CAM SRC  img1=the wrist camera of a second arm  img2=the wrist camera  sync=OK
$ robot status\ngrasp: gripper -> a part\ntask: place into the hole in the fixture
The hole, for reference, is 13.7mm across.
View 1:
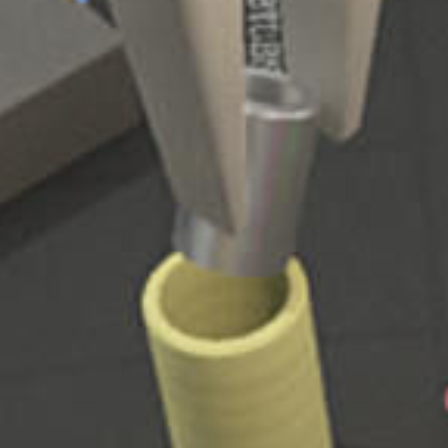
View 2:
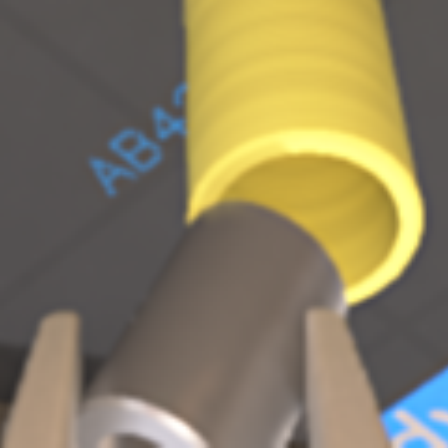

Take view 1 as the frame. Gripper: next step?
Tilt the part's tail end 19 degrees to the left and 19 degrees nearer to the camera, pivoting on its leading end. Move the part 0.16 cm to the left and 0.29 cm nearer to the camera. Then push it straight in.
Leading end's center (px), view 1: (231, 249)
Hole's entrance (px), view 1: (224, 292)
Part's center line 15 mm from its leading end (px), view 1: (257, 112)
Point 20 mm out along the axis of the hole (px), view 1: (196, 146)
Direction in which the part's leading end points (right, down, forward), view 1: [-0.19, 0.83, 0.52]
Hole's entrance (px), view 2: (305, 227)
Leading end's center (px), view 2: (264, 272)
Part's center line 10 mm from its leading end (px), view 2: (203, 385)
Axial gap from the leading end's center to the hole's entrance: 0.29 cm
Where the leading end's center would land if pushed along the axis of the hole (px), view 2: (262, 240)
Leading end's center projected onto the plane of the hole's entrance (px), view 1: (235, 270)

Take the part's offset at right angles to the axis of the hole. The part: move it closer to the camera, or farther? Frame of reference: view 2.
Closer

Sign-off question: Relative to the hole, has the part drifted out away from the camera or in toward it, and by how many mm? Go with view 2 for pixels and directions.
Out away from the camera, 0.9 mm

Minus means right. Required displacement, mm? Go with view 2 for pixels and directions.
-3.2 mm
